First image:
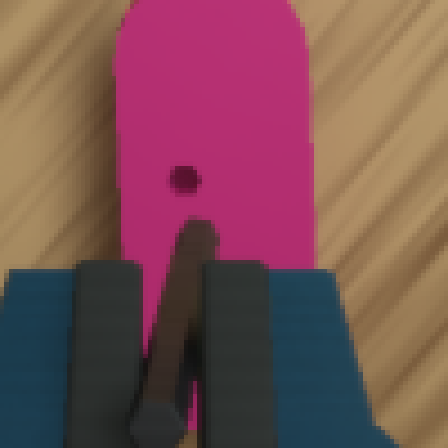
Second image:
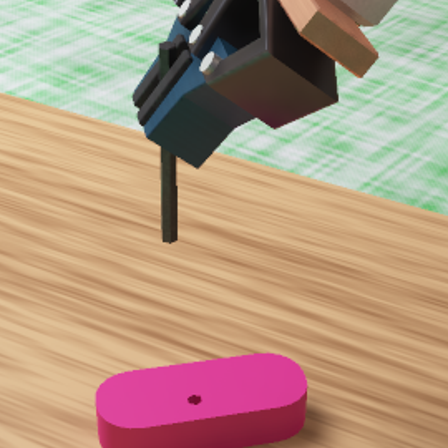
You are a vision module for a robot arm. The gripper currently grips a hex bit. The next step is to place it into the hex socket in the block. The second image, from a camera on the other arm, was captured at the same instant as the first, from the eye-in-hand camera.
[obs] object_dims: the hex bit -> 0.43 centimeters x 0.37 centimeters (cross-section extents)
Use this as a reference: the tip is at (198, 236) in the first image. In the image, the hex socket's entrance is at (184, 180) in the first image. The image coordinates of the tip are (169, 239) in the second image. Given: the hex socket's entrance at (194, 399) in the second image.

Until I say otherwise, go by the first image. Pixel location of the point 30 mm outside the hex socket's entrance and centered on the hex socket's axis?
(186, 237)
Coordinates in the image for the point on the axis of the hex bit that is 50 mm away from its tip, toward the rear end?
(158, 417)
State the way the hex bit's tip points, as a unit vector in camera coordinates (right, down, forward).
[0.07, -0.06, 1.00]
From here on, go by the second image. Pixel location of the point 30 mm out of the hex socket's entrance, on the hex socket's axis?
(193, 312)
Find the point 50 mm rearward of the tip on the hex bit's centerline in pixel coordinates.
(167, 54)
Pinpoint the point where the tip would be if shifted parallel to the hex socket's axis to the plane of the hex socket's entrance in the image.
(174, 399)
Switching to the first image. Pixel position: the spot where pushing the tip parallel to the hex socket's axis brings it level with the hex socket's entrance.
(192, 137)
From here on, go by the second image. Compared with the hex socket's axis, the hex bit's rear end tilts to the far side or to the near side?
Near side
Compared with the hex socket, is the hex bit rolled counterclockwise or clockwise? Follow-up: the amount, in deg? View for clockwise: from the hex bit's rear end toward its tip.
Hard to tell from this view: somewhere between 17 deg clockwise and 15 deg counterclockwise. I'd look again from closer, or from another side.
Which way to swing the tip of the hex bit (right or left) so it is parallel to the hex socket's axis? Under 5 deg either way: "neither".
neither
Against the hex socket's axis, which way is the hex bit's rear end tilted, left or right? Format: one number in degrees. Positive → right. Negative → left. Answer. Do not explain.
1
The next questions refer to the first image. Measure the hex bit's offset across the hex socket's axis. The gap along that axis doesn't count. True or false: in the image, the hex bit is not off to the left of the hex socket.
True
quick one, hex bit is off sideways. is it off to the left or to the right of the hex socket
to the right
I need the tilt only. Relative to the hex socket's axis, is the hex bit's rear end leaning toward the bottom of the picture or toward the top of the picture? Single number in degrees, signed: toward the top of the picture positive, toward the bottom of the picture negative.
0
